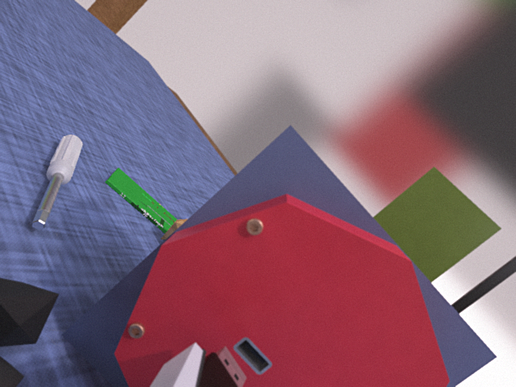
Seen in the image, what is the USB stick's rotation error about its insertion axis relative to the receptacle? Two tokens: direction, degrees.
clockwise 5
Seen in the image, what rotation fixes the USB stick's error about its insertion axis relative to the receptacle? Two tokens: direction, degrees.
anticlockwise 5
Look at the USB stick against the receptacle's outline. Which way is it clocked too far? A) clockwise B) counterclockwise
A
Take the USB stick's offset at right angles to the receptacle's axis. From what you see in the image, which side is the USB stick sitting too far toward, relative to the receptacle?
The left
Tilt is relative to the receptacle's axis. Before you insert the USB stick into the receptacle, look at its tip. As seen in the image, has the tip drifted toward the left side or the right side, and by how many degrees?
The right side, 9 degrees
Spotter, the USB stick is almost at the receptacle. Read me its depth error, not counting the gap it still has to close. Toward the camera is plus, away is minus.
+2.6 mm
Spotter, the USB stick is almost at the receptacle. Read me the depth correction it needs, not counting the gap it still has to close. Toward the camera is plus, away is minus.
-2.6 mm
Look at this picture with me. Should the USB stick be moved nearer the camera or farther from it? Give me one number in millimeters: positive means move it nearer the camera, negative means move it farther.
-2.6 mm
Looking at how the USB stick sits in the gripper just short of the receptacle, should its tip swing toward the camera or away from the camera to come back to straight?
Its tip should swing 8° toward the camera.
